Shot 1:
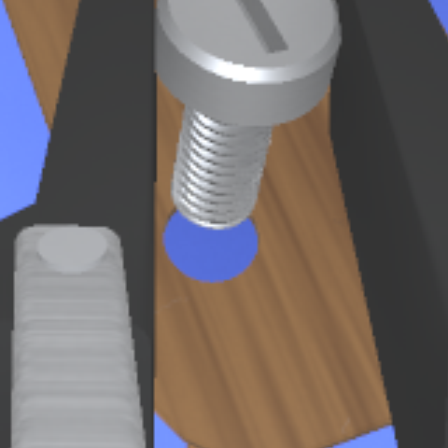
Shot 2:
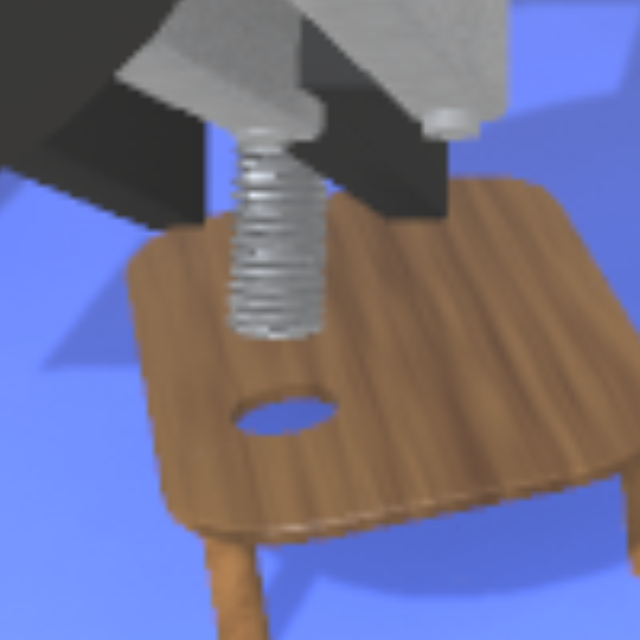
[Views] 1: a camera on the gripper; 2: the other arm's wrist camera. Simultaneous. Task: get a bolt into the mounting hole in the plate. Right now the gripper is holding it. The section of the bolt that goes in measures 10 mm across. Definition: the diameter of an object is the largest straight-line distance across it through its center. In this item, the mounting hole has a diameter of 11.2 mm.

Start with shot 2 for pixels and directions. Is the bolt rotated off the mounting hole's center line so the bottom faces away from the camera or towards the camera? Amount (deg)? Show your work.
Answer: If it were straight, the bolt would be seen about 66° from end-on
It's seen about 75° from end-on
Its top leans 75 - 66 = 9° away from the camera, so its bottom points towards the camera
So: towards, 9 deg
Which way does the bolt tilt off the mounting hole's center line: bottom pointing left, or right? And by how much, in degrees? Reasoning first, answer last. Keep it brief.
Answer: Bottom at (275, 327)
10 mm back along its center line: (279, 234)
If it were straight, that would be at (262, 240)
The difference has a component of 17.0 px right
At about 9.97 px/mm, that's 17.0 / 9.97 = 1.7 mm
Its top leans asin(1.7 / 10) = 10° that way, so its bottom points left
So: left, 10 deg
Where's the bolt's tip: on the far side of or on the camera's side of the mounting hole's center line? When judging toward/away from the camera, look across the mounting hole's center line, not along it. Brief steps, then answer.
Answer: Shot 2: bottom at (275, 327), mounting hole at (285, 409)
Shot 1: bottom at (212, 195), mounting hole at (211, 236)
Let g be the gap along the axis, d the offset away from shot 2's camera, and s the offset to the right in shot 2
s ≈ 0.2 mm
In shot 2 it looks 8.5 mm out along the axis: 0.9 g + 0.44 d = 8.5
In shot 1 it looks 4.4 mm out along the axis: 0.42 g + 0.85 d + 0.33 s = 4.4
Solving: g = 9.2 mm, d = 0.6 mm
So: far side
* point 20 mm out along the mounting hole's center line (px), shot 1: (214, 154)
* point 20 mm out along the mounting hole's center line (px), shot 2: (260, 235)
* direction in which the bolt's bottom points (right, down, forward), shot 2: [-0.08, 0.98, 0.16]
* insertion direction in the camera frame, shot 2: [0.04, 0.93, 0.36]
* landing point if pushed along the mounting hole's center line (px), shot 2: (286, 406)
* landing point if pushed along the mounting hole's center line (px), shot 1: (211, 230)
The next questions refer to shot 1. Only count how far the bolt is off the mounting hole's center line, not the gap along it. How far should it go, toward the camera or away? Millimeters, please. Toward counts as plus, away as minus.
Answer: +0.7 mm
